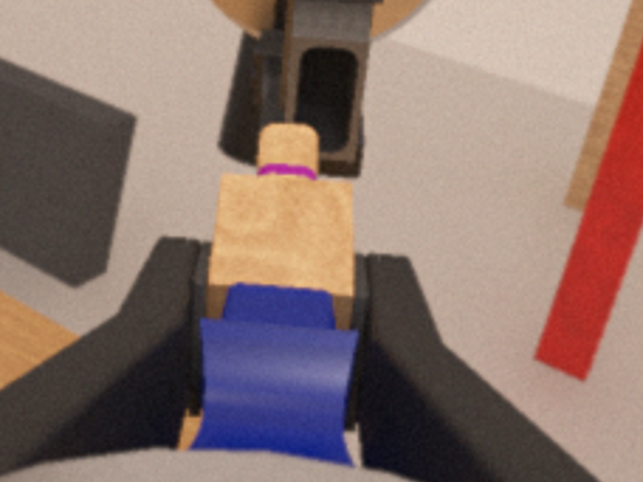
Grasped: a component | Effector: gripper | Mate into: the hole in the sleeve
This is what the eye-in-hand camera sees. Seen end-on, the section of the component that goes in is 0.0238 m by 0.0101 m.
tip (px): (287, 169)
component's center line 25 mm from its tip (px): (280, 278)
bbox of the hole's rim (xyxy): [294, 48, 356, 150]
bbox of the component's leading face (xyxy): [259, 124, 316, 210]
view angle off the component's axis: 46°
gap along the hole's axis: 20 mm
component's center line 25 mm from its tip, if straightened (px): (280, 263)
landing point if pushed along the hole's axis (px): (291, 107)

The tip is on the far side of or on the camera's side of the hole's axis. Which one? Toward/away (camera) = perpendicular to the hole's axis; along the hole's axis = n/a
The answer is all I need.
far side

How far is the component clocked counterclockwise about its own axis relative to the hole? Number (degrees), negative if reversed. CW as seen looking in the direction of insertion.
1

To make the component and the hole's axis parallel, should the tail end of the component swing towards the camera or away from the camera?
towards

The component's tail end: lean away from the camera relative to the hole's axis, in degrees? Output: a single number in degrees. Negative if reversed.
8

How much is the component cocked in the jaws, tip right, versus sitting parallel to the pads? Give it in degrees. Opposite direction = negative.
0
